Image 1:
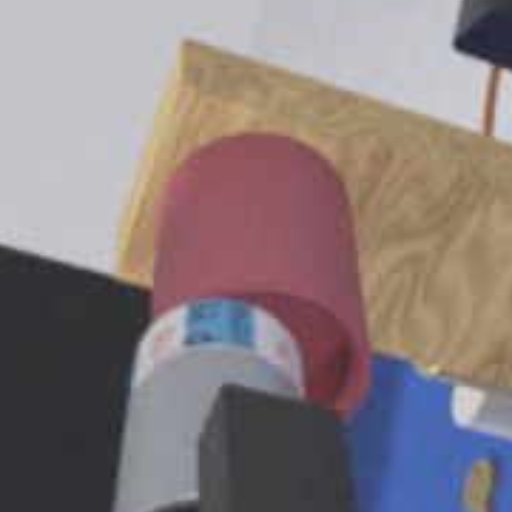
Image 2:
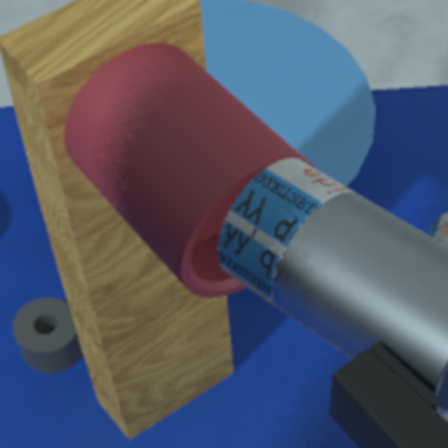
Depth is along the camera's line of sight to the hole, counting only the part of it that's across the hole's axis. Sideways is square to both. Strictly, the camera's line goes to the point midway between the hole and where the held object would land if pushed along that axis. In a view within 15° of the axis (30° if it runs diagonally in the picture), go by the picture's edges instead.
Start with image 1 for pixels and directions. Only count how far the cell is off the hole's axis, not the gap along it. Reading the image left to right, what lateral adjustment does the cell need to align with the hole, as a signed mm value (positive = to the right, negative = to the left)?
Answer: +6.6 mm
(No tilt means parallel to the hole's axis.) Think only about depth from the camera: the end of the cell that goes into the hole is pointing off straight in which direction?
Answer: Away from the camera
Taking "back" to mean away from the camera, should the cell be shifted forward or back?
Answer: back
